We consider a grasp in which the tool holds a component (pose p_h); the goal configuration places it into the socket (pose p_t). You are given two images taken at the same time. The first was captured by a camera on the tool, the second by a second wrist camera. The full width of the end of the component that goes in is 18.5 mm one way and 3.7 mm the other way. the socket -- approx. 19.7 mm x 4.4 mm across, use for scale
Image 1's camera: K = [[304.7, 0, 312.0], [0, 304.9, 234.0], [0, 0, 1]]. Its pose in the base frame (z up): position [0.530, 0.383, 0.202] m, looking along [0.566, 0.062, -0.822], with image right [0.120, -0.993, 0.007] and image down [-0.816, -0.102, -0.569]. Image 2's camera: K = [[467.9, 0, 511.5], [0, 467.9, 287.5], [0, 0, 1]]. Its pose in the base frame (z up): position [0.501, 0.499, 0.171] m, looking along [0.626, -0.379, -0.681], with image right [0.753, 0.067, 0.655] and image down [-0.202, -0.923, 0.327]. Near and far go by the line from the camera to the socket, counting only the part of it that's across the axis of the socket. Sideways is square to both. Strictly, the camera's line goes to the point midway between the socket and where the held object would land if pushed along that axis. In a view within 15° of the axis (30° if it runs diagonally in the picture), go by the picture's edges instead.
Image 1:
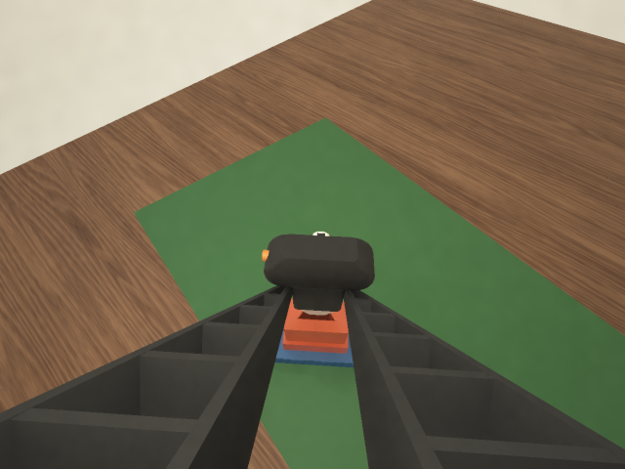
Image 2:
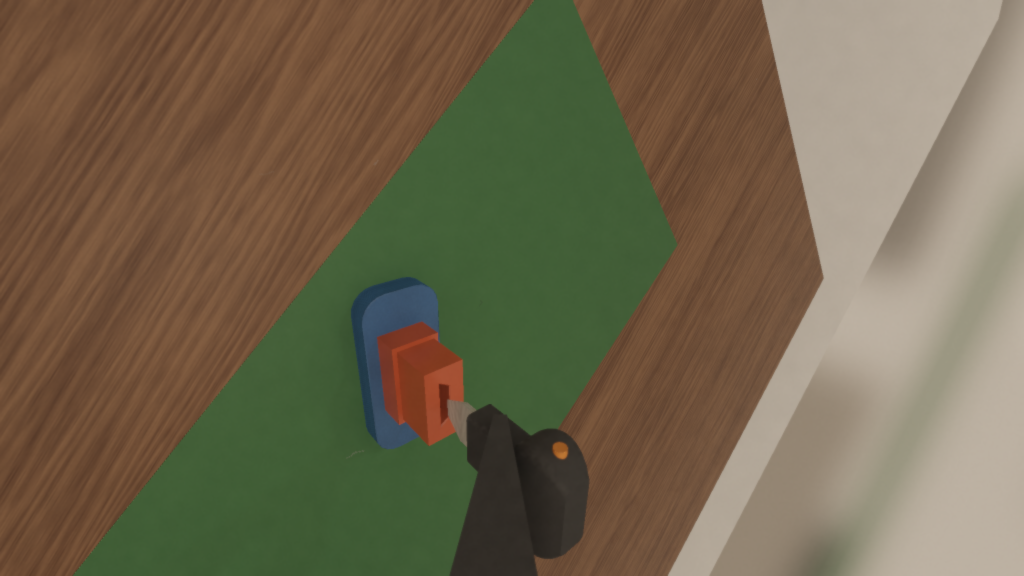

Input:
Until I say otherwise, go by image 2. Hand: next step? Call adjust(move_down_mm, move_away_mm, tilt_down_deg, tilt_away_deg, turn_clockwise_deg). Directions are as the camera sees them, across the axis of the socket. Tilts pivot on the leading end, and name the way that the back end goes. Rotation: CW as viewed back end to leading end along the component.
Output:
adjust(0.0, 0.0, 0, 0, 0)
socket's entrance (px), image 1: [316, 315]
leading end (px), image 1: [316, 313]
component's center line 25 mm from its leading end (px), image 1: [317, 294]
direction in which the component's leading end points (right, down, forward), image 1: [-0.01, 0.57, 0.82]
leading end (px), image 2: [449, 406]
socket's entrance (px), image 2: [445, 403]
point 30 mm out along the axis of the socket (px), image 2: [493, 446]
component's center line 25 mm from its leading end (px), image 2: [489, 442]
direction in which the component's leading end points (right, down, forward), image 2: [-0.65, -0.33, 0.68]
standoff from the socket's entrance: 3 mm
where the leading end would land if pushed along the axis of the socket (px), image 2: [445, 403]
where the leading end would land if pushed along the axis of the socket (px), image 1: [316, 315]
